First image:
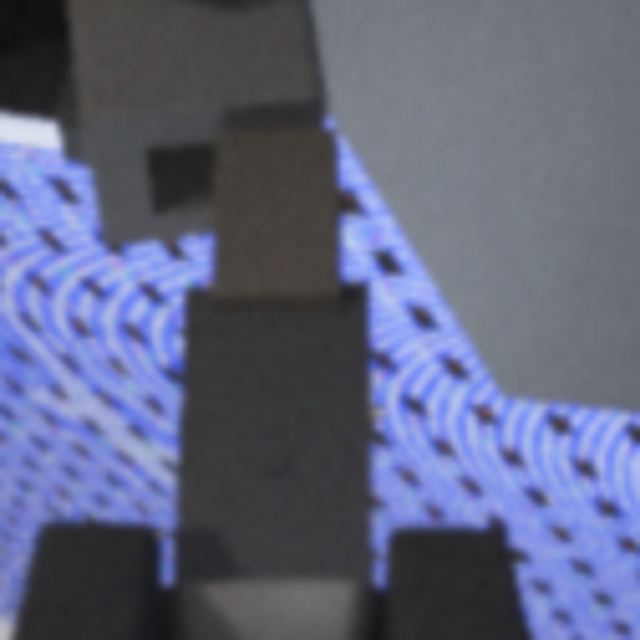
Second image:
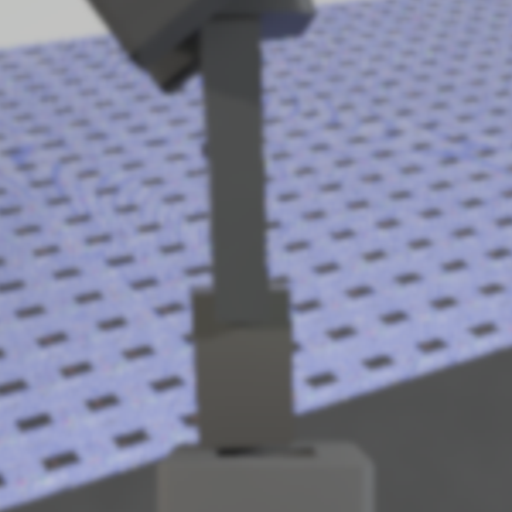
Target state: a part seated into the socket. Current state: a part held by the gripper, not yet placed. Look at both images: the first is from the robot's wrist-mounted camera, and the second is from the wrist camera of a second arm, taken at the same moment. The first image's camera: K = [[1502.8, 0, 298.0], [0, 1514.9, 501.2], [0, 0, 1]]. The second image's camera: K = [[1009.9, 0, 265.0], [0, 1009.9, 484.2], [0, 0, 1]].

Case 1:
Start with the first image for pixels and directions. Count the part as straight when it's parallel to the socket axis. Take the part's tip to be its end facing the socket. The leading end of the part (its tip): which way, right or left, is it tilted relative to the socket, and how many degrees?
Right, 8°

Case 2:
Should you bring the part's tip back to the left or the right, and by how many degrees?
The left, 8°

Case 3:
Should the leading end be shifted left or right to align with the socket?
Left

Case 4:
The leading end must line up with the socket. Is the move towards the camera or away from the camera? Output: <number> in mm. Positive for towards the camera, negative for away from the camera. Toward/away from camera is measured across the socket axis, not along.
-2.1

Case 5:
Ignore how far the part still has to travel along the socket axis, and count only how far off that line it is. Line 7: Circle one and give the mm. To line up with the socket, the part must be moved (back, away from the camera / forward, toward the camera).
Back, away from the camera, 2.1 mm

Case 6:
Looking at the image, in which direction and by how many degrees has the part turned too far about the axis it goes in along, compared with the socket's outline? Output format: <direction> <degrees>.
counterclockwise 4

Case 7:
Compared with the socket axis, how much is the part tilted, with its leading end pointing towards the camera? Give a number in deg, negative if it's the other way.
-2

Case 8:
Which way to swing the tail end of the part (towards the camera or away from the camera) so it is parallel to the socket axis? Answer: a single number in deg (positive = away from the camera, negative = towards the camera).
2
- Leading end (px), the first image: (281, 164)
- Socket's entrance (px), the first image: (208, 176)
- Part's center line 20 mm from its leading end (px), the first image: (278, 353)
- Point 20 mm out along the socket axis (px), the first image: (233, 365)
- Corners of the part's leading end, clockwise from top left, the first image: (219, 131), (335, 127), (339, 195), (230, 198)
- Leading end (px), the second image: (244, 436)
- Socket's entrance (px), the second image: (265, 451)
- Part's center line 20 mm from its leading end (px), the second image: (237, 264)
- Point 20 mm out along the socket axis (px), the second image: (265, 269)
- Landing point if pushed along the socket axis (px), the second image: (244, 445)
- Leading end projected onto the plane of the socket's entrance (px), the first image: (279, 154)
